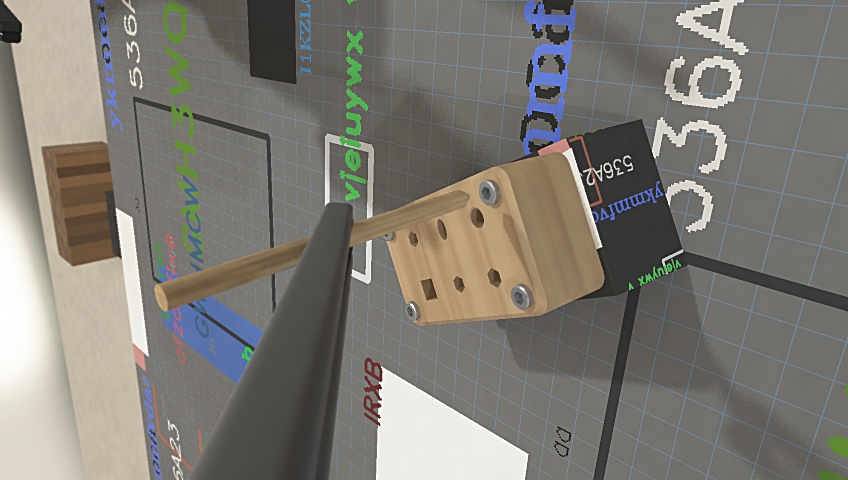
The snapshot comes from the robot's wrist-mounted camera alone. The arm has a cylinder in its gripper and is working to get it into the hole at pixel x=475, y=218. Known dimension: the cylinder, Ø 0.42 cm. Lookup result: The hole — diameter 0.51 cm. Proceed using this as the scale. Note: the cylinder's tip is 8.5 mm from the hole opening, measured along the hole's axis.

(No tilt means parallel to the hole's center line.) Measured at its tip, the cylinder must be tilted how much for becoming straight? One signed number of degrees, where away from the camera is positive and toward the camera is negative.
-9°
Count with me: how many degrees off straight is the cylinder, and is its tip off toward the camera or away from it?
9 degrees, away from the camera.
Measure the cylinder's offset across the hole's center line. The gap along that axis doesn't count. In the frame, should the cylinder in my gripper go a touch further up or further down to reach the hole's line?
down
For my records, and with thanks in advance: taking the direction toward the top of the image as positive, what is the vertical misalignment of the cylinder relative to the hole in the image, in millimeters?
+5.6 mm
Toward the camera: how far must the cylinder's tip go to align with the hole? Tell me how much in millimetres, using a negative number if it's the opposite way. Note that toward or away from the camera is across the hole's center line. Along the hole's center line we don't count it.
-9.9
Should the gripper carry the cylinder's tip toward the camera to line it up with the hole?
No
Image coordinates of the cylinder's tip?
[467, 196]
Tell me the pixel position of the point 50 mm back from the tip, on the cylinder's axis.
[277, 259]
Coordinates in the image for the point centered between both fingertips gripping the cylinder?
[340, 232]
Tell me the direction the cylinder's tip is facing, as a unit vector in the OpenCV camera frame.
[0.70, -0.26, 0.67]
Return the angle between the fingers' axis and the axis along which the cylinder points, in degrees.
45°
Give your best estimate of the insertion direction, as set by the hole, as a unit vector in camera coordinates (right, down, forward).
[0.80, -0.25, 0.55]
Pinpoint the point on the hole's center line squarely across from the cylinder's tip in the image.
[449, 226]
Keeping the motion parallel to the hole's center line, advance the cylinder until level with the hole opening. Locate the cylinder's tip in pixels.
[494, 189]
